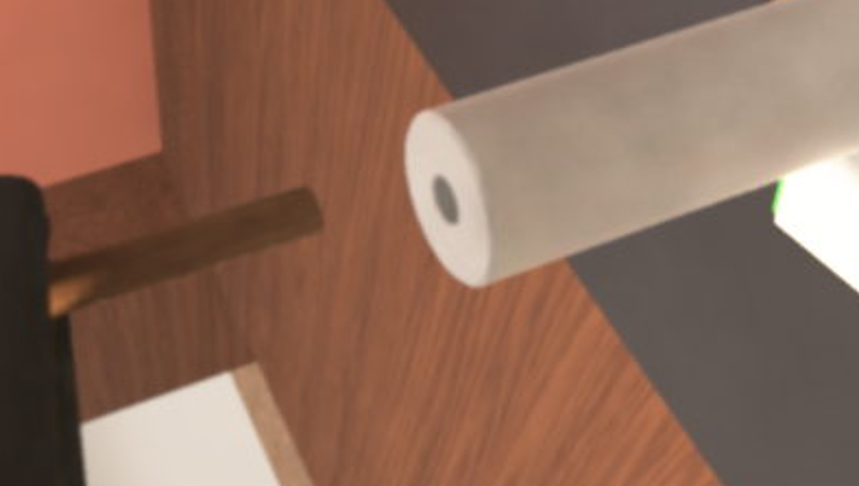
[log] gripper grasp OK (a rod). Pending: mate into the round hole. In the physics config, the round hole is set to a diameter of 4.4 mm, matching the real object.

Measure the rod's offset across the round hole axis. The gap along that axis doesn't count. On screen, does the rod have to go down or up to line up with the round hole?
Down

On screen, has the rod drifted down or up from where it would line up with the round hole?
Up

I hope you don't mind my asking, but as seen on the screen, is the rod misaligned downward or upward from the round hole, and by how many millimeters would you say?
Upward, 2.9 mm
